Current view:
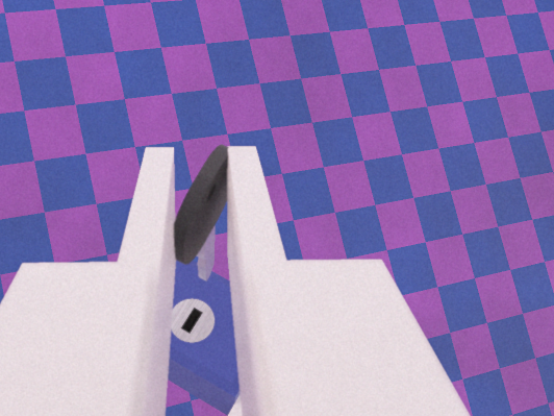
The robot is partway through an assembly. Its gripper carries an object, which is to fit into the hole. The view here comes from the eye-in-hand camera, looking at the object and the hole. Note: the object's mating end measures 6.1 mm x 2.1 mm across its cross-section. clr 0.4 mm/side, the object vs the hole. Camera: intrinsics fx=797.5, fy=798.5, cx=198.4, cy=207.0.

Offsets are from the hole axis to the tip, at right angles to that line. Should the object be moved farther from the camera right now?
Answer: No
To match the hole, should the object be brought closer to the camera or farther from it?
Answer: Closer
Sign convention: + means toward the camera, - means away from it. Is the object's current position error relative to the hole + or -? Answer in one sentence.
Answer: The error is -.
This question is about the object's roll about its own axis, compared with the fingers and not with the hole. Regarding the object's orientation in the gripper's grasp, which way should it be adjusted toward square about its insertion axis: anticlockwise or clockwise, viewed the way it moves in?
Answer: Anticlockwise
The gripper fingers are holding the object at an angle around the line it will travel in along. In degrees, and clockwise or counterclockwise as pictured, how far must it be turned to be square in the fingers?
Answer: 28 degrees, counterclockwise
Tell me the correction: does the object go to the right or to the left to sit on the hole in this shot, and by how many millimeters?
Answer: To the left, 4 millimeters
